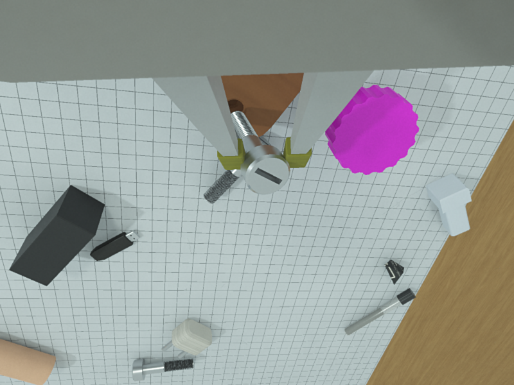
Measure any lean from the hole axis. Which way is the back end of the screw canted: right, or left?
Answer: It's canted right.
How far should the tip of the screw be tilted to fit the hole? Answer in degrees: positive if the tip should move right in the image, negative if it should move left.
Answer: +8°
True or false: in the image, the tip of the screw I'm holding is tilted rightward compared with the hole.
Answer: False
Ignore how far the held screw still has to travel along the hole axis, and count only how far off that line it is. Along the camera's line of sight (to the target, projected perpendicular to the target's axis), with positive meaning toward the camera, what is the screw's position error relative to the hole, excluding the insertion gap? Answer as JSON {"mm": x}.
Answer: {"mm": -2}
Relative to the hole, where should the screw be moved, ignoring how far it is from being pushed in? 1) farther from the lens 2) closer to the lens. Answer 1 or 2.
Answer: 2
